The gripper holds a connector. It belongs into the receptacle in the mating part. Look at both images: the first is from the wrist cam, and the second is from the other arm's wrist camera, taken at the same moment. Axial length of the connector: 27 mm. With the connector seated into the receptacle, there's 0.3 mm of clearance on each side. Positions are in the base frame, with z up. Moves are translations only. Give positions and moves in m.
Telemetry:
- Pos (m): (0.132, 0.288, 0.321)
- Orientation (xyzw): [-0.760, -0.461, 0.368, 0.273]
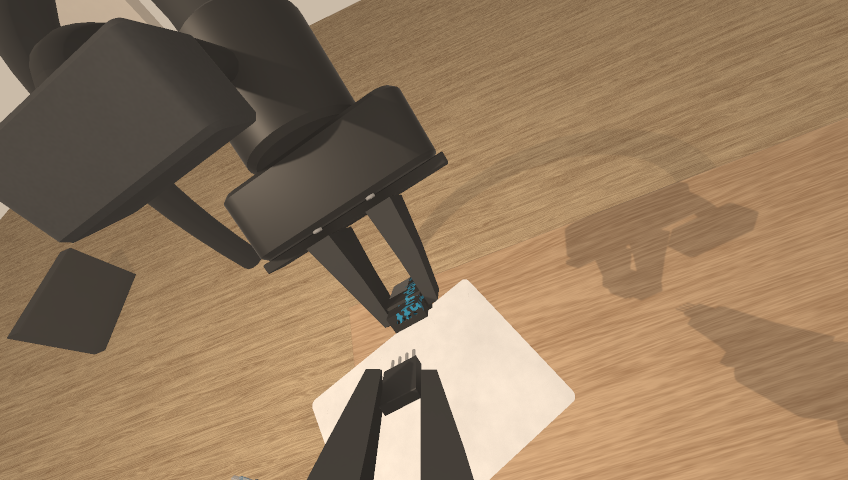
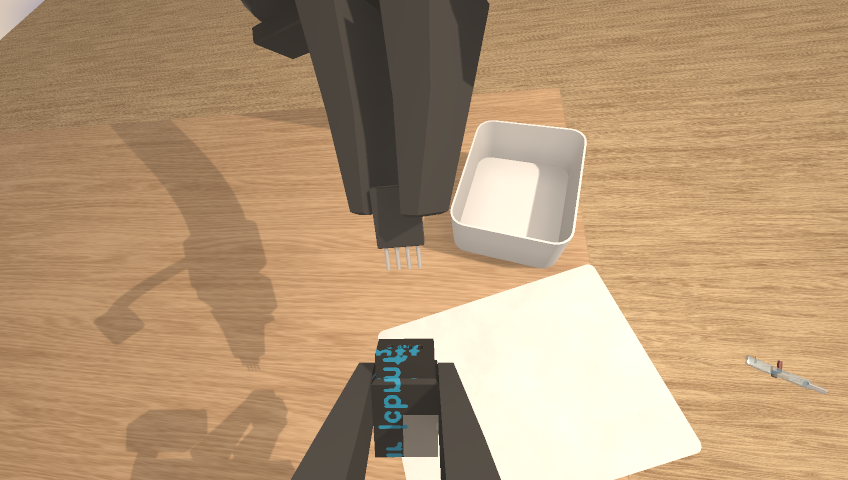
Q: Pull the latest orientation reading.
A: [-0.760, -0.461, 0.368, 0.273]
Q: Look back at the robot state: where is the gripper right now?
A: (0.132, 0.288, 0.321)
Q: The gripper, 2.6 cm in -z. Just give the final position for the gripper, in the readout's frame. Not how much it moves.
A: (0.132, 0.288, 0.295)
